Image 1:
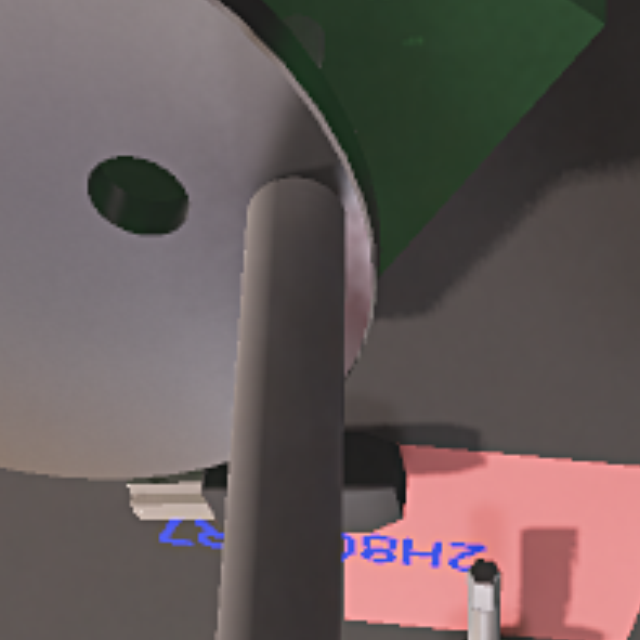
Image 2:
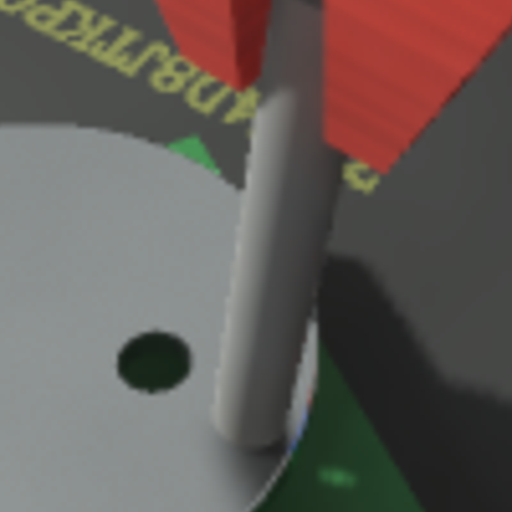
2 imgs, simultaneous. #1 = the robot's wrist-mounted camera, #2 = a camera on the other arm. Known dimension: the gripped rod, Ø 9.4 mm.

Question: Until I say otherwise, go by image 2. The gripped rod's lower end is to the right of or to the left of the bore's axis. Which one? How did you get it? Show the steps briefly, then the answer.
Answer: Leading end at [250, 415], bore at [154, 361]
Gap along the axis ≈ 0.7 mm
Pushed straight in, it lands at [250, 419]
Its miss has a component of 90.1 px right
Scale that way ≈ 7.93 px/mm
Offset = 90.1 / 7.93 = 11.4 mm
So: Right
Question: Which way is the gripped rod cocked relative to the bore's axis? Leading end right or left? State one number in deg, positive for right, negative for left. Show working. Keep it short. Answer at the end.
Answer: Leading end at [250, 415]
50 mm back along its center line: [304, 125]
If it were straight, that would be at [237, 122]
The difference has a component of 65.5 px right
At about 10.63 px/mm, that's 65.5 / 10.63 = 6.2 mm
Its tail end leans asin(6.2 / 50) = 7° that way, so its leading end points left
So: -7
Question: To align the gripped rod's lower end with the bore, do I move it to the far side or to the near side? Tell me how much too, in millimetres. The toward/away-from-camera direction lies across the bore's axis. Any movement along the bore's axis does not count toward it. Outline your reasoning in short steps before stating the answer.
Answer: Image 2: leading end at [250, 415], bore at [154, 361]
Image 1: leading end at [296, 218], bore at [138, 197]
Let g be the gap along the axis, d the offset away from image 2's camera, and s the offset to the right in image 2
s ≈ 11.4 mm
In image 2 it looks -8.3 mm out along the axis: 0.59 g + 0.81 d - 0.05 s = -8.3
In image 1 it looks -2.8 mm out along the axis: 0.72 g - 0.35 d - 0.61 s = -2.8
Solving: g = 0.8 mm, d = -10.2 mm
So: Far side, 10.2 mm
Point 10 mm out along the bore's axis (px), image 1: [118, 276]
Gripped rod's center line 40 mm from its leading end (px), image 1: [282, 564]
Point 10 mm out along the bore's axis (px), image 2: [147, 313]
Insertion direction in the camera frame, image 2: [-0.01, 0.59, 0.81]
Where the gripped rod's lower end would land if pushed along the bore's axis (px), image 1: [297, 213]
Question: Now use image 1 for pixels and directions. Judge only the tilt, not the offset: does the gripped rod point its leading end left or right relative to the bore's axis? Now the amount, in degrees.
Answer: Left, 5°
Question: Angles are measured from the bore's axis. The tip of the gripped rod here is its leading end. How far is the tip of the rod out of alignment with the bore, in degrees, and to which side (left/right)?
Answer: 5 degrees, left
